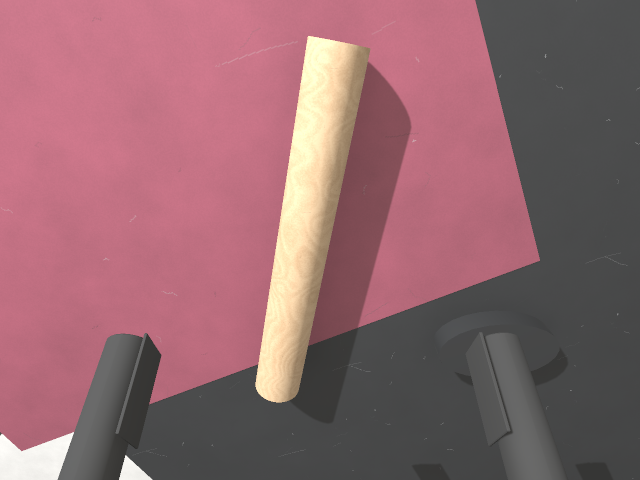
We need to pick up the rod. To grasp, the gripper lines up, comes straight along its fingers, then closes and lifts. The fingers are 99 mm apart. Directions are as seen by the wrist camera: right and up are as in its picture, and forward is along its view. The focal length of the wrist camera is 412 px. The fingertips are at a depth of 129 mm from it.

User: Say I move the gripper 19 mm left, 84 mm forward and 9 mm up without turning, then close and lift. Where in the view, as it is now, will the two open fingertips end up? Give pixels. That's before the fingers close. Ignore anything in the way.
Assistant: [184, 284] and [375, 284]

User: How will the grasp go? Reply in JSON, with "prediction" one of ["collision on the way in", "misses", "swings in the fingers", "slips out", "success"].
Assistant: {"prediction": "misses"}
